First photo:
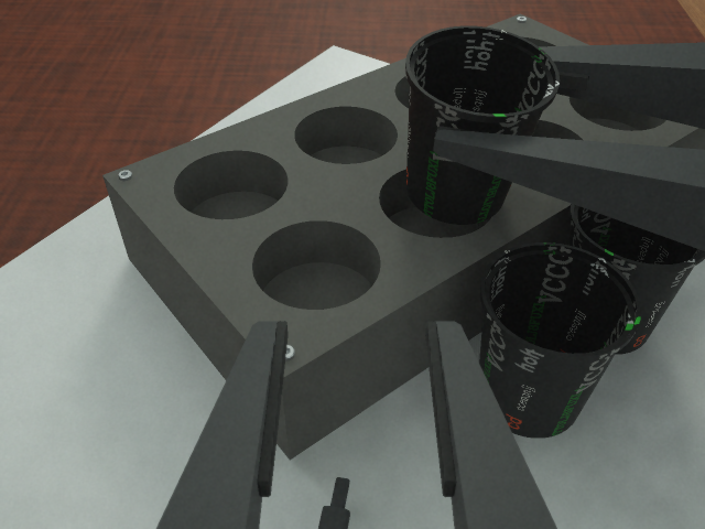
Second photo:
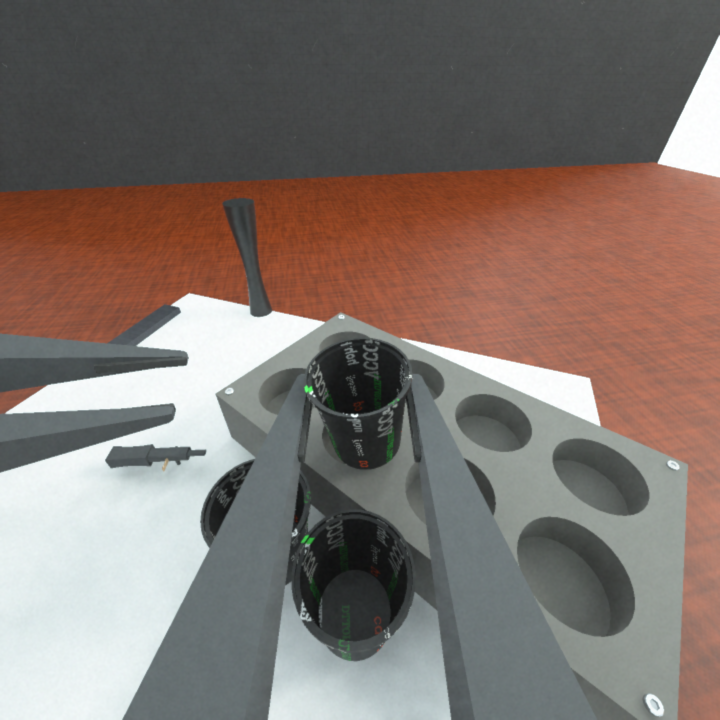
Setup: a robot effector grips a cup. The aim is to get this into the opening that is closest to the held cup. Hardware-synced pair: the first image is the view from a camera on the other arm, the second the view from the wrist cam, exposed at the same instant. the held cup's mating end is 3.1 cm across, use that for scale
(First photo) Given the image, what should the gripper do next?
Swing the cup's top 3° left and 6° farther from the camera, pivoting on its bottom. Move the cup 5.3 mm left and 2.7 mm closer to the camera. Then guide it straight in.
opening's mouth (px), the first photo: x=436, y=199
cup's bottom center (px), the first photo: x=455, y=188
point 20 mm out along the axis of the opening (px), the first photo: x=443, y=145
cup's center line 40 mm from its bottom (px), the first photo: x=479, y=79
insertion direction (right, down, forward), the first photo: [-0.01, 0.71, 0.70]
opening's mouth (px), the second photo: x=360, y=433
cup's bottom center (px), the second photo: x=366, y=438
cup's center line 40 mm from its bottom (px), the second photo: x=358, y=379
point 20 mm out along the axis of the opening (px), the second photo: x=360, y=404
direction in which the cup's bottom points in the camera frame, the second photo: [0.09, 0.74, 0.67]
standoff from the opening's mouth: 2.9 mm
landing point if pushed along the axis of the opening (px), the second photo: x=366, y=442
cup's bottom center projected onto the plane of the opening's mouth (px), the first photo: x=454, y=195
